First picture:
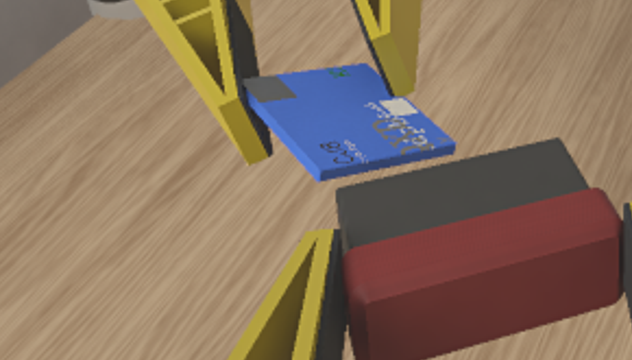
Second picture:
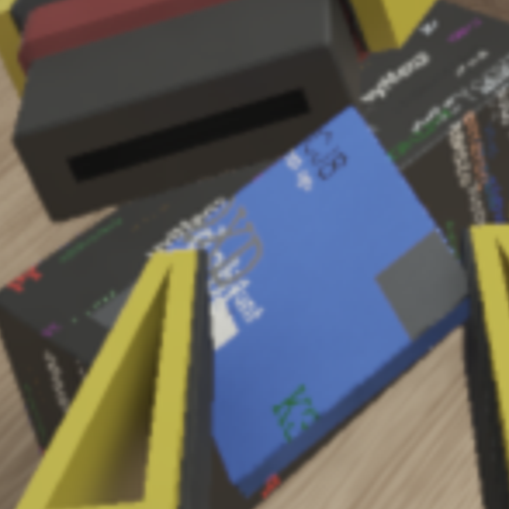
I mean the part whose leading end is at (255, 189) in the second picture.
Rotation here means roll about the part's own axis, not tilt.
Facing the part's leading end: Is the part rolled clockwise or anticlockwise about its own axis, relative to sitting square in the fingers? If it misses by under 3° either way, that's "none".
clockwise

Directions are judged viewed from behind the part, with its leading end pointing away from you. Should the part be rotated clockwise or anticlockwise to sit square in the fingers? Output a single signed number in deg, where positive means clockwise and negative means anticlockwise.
+30

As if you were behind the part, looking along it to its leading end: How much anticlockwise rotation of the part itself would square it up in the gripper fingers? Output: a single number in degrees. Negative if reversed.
-30

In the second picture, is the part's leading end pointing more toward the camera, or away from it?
away

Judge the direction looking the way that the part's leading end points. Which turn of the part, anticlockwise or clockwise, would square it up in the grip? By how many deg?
30° clockwise
